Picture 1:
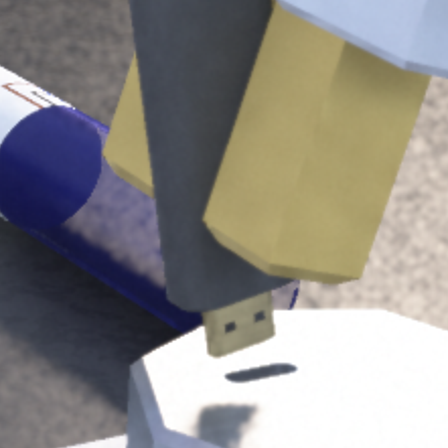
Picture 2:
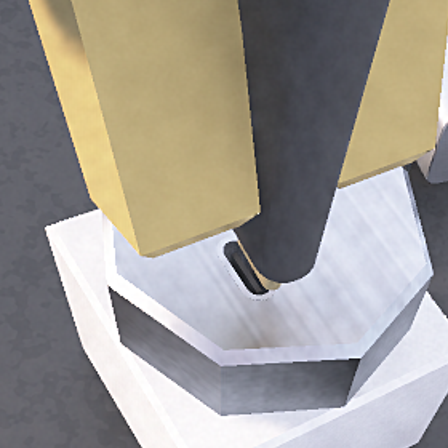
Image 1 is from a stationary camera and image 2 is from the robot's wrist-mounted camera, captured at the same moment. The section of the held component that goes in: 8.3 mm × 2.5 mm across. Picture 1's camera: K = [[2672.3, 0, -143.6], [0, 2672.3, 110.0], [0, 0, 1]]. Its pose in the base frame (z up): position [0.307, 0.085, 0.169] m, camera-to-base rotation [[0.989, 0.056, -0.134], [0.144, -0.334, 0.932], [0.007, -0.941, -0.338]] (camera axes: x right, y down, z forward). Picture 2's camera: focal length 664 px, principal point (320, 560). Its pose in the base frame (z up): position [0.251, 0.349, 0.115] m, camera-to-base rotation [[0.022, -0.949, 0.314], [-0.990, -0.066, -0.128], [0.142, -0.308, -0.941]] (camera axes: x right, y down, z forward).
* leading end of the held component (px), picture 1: (241, 345)
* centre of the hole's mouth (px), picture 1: (260, 373)
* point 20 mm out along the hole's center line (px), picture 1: (272, 200)
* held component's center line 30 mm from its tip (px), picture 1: (210, 84)
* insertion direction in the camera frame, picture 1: [-0.01, 0.94, 0.34]
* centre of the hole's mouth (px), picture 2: (246, 267)
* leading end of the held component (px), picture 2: (259, 262)
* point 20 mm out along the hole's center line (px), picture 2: (254, 124)
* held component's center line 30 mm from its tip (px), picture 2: (291, 38)
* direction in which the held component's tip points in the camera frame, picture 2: [-0.17, 0.15, 0.97]
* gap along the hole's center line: 3.7 mm
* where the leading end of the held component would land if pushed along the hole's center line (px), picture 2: (257, 283)
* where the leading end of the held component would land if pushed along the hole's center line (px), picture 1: (239, 377)
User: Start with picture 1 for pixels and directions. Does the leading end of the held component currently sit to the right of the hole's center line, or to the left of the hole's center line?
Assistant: left
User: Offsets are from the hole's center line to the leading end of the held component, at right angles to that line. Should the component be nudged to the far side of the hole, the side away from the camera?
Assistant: Yes
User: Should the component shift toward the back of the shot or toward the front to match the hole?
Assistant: Toward the back
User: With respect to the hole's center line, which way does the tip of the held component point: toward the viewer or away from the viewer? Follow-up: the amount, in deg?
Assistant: away, 2°
